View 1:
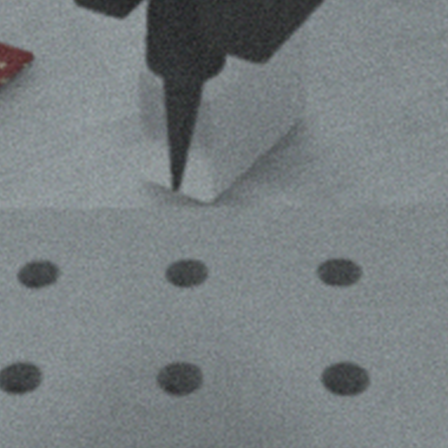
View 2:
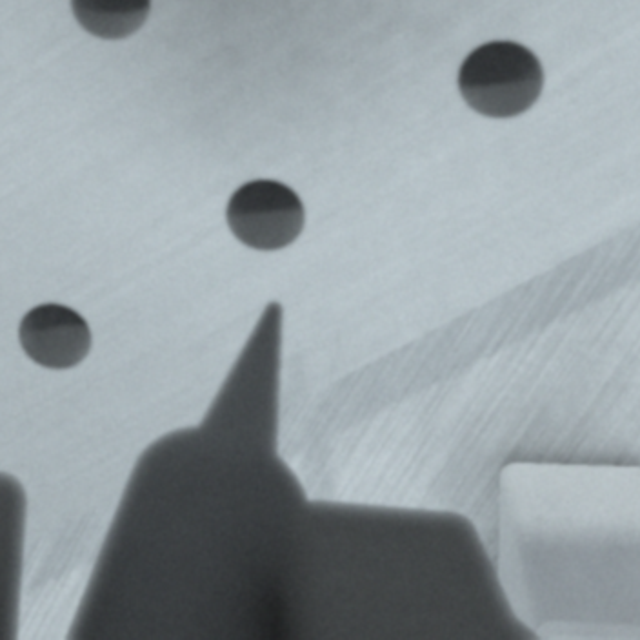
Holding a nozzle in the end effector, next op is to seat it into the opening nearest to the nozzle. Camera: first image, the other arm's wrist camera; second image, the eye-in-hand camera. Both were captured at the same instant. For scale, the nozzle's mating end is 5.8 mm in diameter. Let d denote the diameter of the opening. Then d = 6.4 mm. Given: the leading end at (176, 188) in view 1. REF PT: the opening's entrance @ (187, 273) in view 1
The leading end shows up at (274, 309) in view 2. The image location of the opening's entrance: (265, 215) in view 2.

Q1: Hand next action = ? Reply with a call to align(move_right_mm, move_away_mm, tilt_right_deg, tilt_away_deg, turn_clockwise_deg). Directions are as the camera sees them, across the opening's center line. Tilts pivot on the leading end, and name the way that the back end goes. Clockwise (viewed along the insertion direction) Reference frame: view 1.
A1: align(1.1, -0.4, -5, 5, 0)
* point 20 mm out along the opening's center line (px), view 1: (182, 152)
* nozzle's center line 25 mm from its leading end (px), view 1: (188, 22)
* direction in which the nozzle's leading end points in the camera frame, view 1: [-0.01, 0.59, 0.81]
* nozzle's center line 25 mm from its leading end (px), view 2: (199, 576)
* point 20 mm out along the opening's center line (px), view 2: (254, 362)
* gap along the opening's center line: 14 mm
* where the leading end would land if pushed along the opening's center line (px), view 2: (279, 211)
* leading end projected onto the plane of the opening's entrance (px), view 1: (179, 271)

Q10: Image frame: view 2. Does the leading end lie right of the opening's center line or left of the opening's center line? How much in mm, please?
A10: right, 1 mm

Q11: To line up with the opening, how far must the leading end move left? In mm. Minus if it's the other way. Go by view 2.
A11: 1
